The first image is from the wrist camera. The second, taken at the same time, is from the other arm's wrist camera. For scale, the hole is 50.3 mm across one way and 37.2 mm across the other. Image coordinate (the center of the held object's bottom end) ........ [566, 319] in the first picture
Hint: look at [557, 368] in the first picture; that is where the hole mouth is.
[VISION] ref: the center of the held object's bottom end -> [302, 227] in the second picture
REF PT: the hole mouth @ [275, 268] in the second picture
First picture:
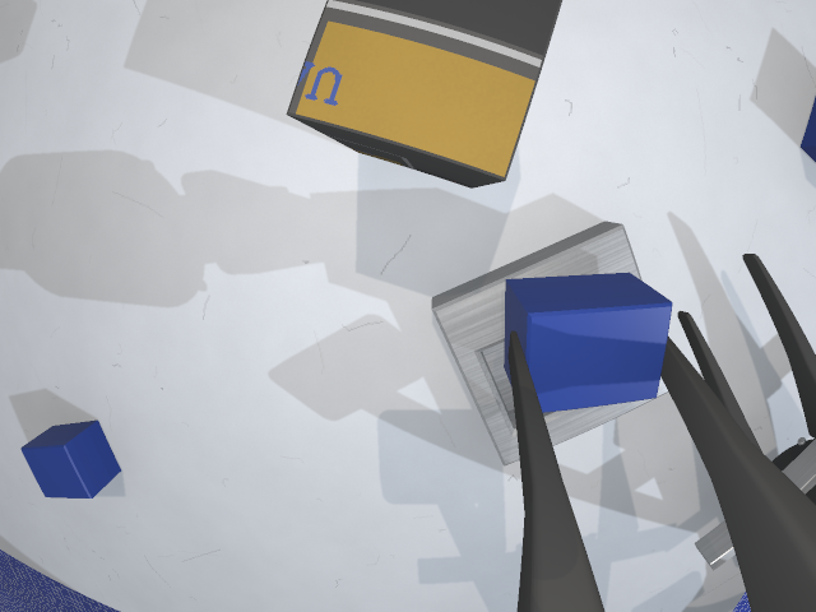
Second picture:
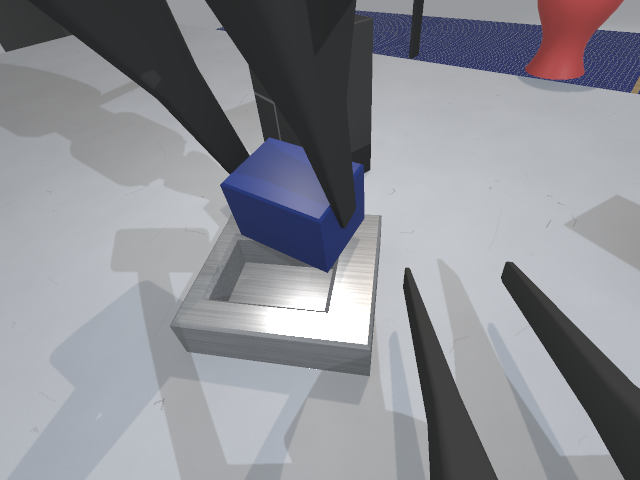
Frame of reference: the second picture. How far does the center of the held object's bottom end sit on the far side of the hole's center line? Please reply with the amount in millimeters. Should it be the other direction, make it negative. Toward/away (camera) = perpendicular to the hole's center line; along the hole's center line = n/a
15.2

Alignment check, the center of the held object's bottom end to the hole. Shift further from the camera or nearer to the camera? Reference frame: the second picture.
nearer
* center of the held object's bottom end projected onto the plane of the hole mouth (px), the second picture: [304, 238]
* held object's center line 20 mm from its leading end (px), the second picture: [296, 197]
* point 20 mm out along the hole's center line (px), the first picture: [571, 389]
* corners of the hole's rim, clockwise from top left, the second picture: [237, 236], [337, 243], [324, 308], [206, 296]

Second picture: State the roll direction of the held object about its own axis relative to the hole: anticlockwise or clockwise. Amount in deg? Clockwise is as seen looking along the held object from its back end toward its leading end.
clockwise, 22°

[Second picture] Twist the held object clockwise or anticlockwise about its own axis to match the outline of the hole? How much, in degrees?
anticlockwise, 22°

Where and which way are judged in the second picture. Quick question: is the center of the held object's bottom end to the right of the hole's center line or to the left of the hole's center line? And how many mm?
right, 15.7 mm

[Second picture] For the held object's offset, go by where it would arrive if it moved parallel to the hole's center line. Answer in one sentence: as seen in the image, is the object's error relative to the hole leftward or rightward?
Its error is rightward.
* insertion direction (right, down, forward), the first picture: [0.05, -0.21, 0.98]
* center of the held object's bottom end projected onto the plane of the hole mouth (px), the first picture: [561, 314]
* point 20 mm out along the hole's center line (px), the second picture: [267, 235]

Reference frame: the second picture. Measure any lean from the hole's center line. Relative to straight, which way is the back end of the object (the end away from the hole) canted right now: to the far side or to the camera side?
Camera side

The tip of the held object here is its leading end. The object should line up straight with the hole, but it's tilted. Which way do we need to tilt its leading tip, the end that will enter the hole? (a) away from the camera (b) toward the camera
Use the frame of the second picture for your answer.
b

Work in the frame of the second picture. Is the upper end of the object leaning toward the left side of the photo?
Yes

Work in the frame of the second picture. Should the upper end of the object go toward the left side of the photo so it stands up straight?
No
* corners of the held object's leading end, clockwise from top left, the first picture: [507, 280], [626, 274], [617, 353], [505, 363]
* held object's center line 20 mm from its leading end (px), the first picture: [585, 342]
